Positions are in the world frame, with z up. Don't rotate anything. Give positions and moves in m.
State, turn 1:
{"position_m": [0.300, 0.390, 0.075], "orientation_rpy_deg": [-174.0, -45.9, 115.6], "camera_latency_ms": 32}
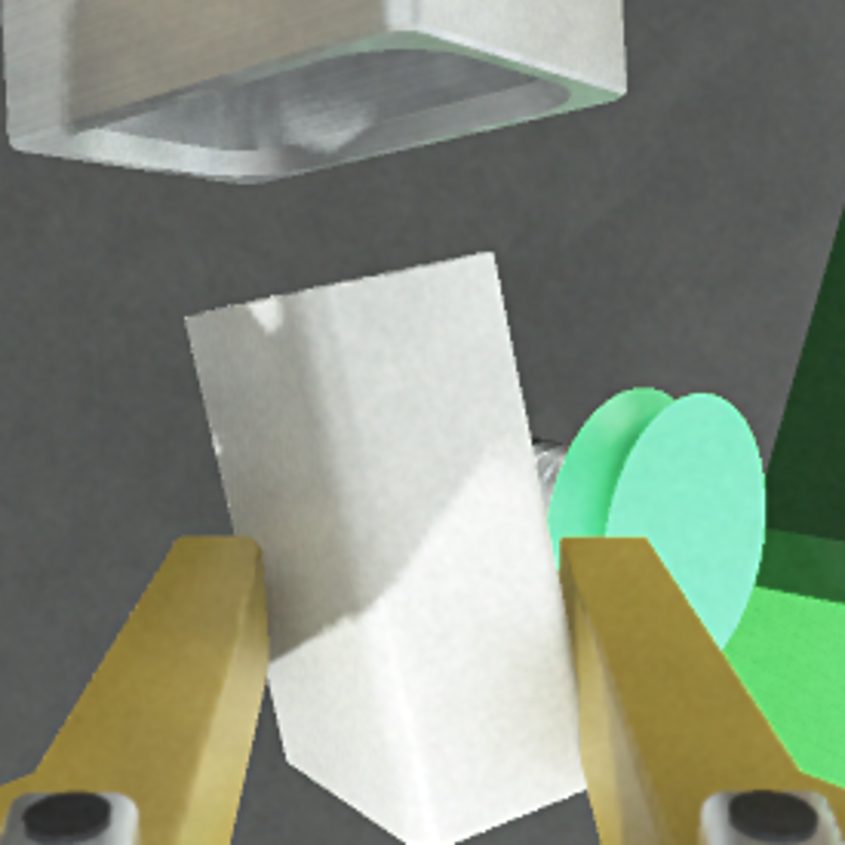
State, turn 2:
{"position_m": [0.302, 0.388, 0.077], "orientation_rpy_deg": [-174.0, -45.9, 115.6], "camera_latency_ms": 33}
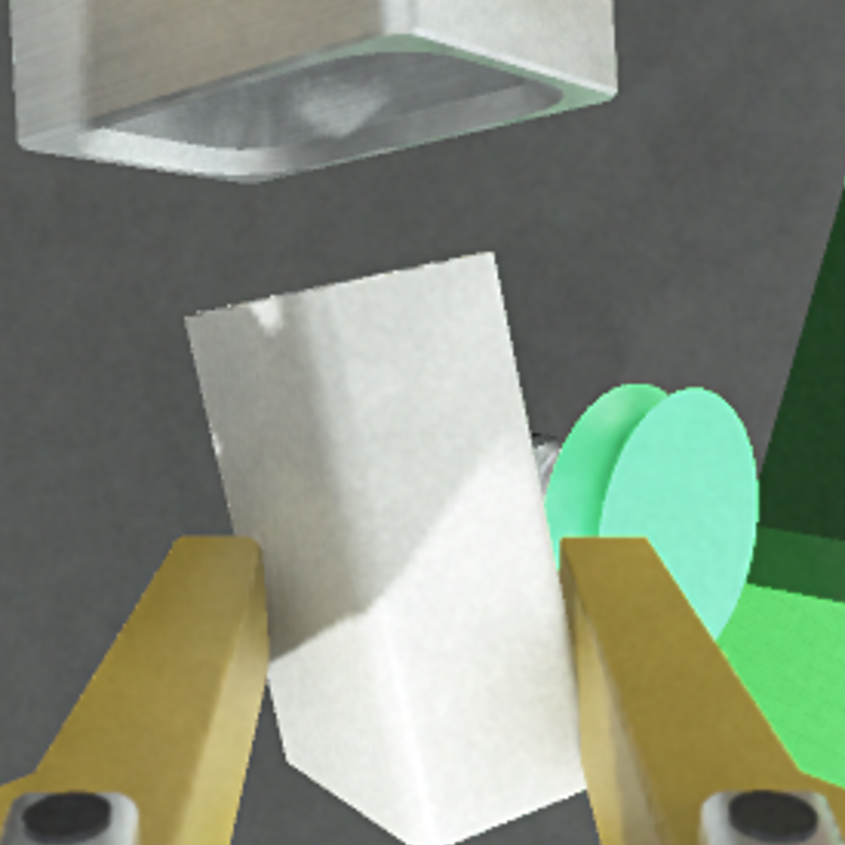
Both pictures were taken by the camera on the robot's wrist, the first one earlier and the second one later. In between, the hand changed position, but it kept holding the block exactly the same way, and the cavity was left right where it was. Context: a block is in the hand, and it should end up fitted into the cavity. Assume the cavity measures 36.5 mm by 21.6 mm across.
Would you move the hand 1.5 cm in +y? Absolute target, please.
[0.302, 0.403, 0.077]
